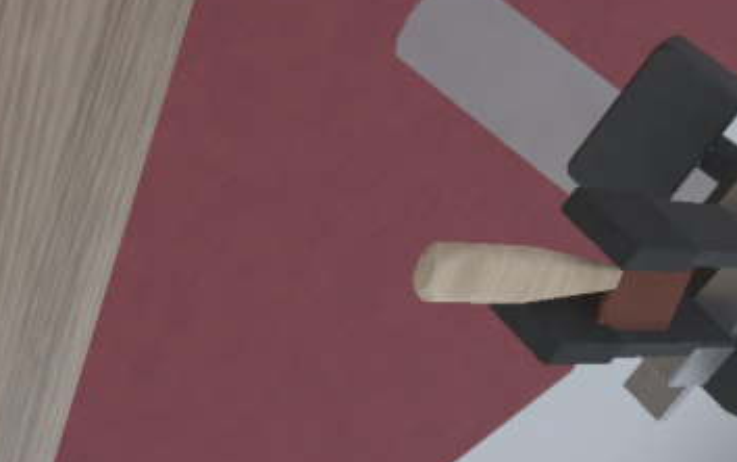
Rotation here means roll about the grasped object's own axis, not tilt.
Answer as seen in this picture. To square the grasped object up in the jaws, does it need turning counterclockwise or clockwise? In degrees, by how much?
clockwise, 16.9°

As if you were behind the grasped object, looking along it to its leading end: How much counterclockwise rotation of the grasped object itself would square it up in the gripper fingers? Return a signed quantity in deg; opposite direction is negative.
16.9
